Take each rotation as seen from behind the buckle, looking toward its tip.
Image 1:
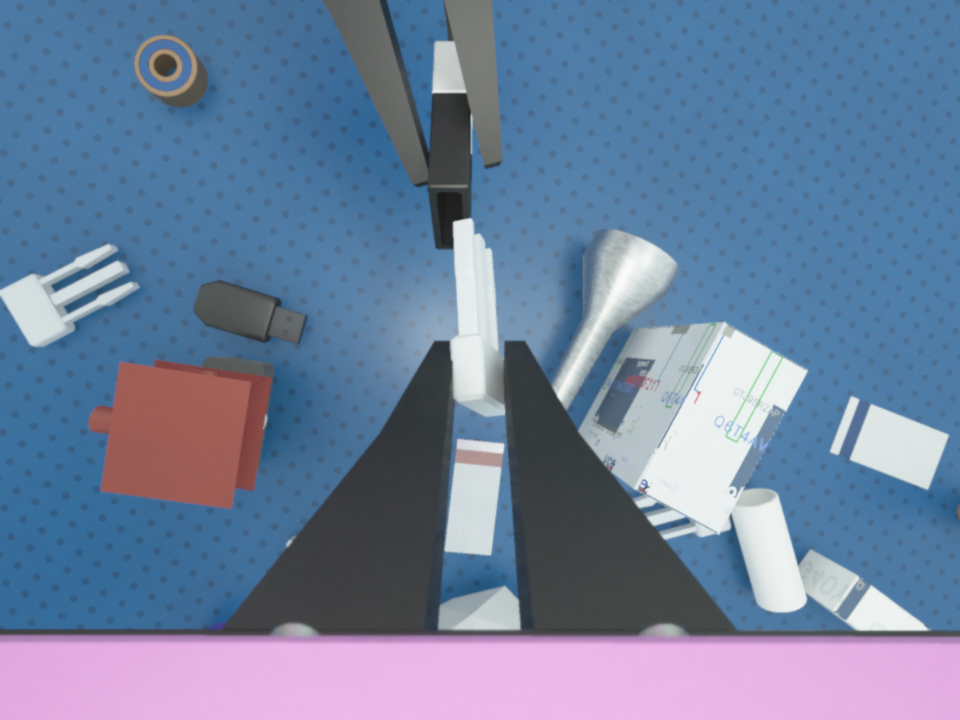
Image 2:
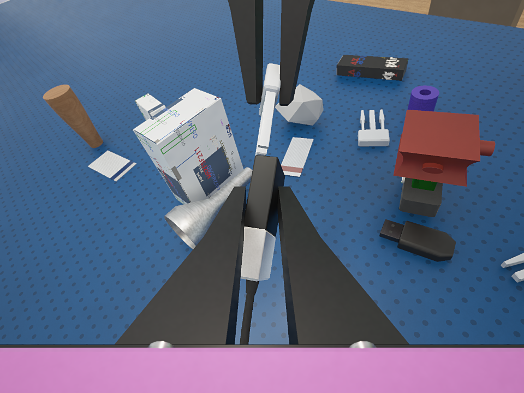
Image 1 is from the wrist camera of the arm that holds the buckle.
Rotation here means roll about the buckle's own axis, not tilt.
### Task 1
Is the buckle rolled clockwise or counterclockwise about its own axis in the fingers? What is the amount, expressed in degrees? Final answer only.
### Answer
17° counterclockwise
